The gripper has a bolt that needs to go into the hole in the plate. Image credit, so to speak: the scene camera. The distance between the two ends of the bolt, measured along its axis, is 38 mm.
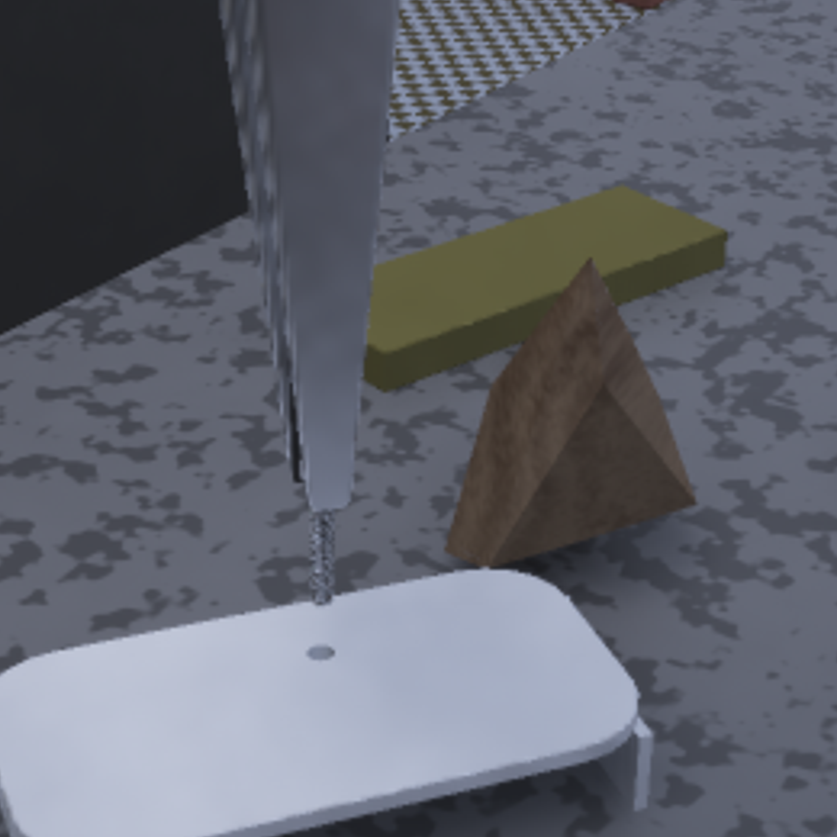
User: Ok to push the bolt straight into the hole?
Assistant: No. Tilt the bolt's back end 7° away from the camera, pivoting on its lower end. Shift the bolt 3.6 mm toward the camera. Then guide it straight in.
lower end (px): (321, 599)
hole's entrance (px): (321, 652)
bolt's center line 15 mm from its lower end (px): (322, 544)
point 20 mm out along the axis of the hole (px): (319, 573)
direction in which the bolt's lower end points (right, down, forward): [-0.07, 0.78, 0.62]
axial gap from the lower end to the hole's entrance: 11.1 mm
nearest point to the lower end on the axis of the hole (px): (320, 609)
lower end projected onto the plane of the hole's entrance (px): (322, 643)
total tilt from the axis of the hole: 7°
